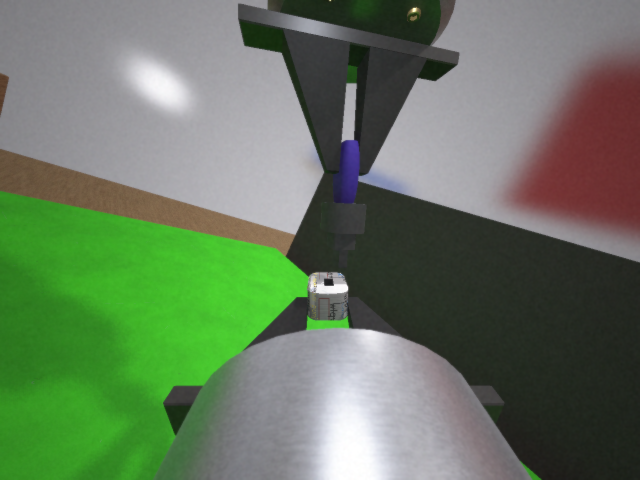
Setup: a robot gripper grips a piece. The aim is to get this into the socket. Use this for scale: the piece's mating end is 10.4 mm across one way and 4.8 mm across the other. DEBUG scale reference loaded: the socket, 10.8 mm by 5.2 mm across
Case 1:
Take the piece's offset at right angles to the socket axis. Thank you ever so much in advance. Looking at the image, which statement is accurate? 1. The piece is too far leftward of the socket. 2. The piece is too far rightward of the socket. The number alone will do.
2
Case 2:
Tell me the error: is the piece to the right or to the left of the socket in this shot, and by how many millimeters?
To the right, 5.7 millimeters
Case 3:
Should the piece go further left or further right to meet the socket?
left
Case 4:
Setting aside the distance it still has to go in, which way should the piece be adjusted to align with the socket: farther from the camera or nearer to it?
Nearer
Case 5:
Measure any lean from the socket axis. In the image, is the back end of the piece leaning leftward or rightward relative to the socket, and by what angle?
Rightward, 3°
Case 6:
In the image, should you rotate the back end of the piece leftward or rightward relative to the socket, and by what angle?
Leftward, 3°
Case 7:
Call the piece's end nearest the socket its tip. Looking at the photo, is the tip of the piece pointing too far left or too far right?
It's pointing too far left.
